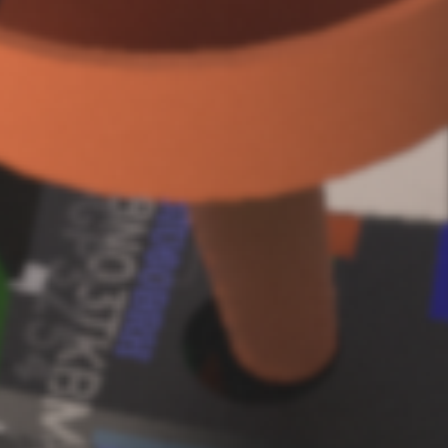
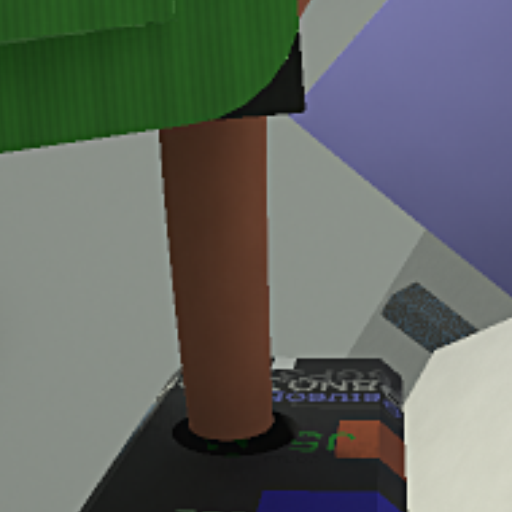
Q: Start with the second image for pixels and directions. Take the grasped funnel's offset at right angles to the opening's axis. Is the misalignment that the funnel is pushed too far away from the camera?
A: No
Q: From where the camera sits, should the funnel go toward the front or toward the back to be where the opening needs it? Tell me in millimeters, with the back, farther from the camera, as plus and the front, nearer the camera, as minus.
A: +1.9 mm
